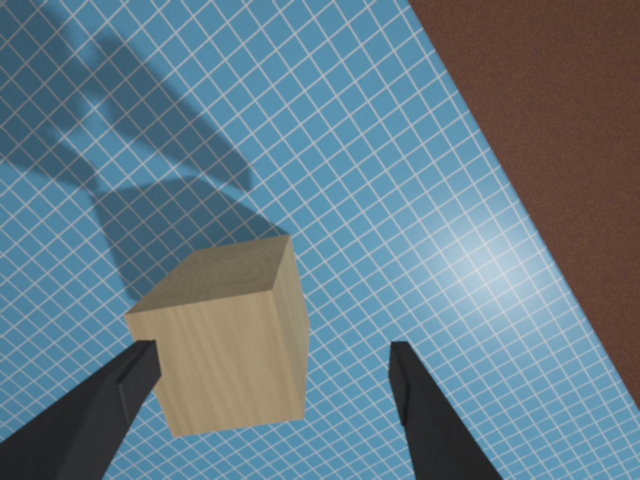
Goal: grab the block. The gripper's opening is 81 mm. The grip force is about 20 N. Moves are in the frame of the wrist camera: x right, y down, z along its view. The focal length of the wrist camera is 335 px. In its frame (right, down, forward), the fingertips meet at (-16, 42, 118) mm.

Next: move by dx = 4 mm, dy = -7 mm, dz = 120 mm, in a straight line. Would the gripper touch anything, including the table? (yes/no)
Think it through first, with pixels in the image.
Path of the gripper's tip: (274, 358) to (303, 288)
Height above the table: 107 mm to -10 mm
After 27 mm, a finger hits the block at (185, 317).
Answer: yes
